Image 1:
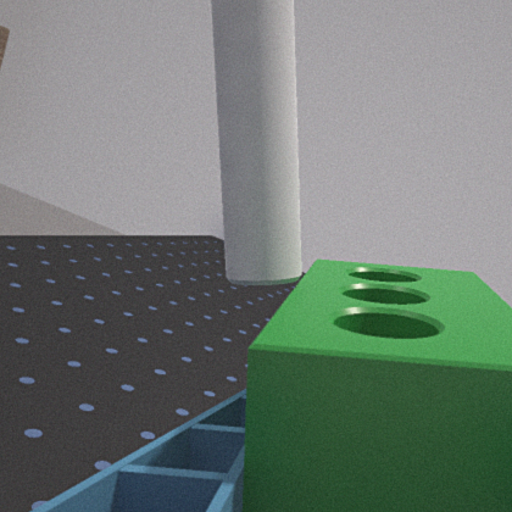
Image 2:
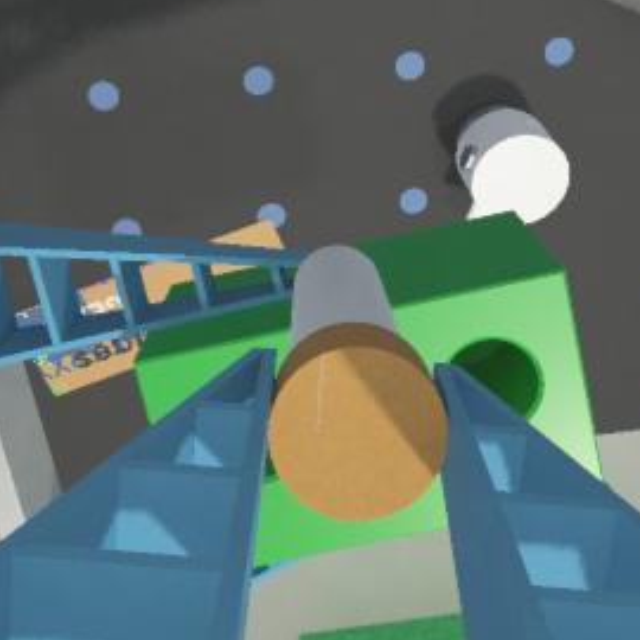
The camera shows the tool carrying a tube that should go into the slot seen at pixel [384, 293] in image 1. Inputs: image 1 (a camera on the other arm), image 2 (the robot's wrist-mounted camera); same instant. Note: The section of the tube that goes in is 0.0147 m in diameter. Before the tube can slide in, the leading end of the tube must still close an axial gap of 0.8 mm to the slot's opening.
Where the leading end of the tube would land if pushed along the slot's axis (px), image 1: (264, 284)
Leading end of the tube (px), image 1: (264, 280)
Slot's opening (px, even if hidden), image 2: (371, 412)
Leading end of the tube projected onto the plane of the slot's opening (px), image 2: (337, 285)
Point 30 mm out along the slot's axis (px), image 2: (380, 495)
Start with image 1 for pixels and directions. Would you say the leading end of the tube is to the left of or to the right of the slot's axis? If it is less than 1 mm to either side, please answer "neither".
Left
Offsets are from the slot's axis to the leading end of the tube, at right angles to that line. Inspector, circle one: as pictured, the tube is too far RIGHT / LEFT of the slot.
Left
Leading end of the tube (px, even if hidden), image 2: (337, 286)
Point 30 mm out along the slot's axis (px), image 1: (398, 136)
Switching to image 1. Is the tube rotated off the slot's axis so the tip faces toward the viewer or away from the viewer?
Toward
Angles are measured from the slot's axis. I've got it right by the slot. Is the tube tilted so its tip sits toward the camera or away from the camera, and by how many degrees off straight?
Tip toward the camera, 2°
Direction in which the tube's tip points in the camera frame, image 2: [-0.01, -0.10, 1.00]
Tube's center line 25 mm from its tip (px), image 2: (341, 320)
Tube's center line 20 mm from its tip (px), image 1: (260, 176)
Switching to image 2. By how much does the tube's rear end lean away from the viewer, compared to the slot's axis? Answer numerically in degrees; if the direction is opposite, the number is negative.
-5
